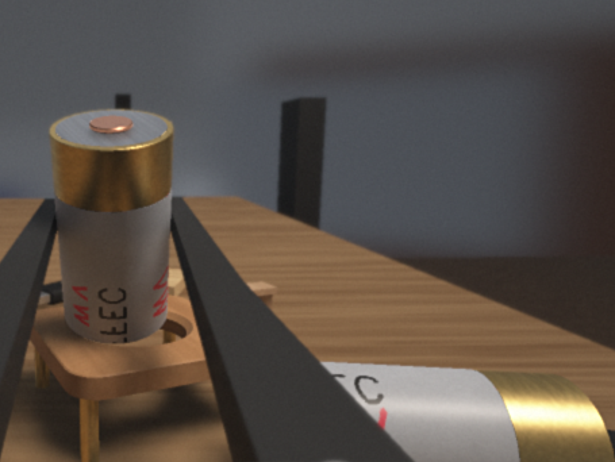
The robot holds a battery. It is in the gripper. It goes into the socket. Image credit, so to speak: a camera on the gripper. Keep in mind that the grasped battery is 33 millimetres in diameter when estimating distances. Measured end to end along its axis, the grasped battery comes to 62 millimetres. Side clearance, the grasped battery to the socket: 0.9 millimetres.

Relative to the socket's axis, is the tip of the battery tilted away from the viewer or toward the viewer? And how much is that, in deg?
20 deg away
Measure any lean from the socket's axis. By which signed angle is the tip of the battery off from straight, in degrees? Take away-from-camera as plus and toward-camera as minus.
+20°
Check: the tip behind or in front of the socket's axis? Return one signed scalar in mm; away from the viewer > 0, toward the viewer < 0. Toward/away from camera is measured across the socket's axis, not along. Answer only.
-2.3
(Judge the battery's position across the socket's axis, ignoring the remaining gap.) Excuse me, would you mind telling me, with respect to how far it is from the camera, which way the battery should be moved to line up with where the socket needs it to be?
Farther from the camera
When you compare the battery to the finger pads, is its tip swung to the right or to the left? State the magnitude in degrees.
1 deg right
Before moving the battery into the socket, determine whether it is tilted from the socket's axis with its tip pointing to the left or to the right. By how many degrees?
0 deg
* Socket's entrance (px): (133, 324)
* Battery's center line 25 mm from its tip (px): (114, 243)
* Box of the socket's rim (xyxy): [79, 308, 186, 344]
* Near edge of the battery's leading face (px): (115, 345)
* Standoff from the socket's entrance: 5.5 mm
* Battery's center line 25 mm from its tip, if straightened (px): (115, 233)
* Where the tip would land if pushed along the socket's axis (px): (115, 327)
